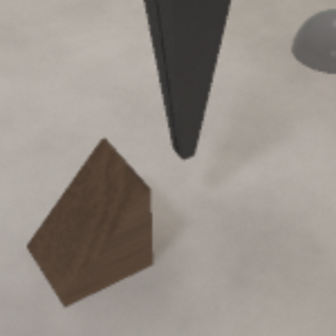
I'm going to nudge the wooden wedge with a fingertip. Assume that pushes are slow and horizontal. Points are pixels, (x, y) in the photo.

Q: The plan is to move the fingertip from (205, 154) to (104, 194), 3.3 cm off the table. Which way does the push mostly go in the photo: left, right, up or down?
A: left

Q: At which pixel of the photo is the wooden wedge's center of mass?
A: (99, 226)

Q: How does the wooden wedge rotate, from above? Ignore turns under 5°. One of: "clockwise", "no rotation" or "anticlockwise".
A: no rotation
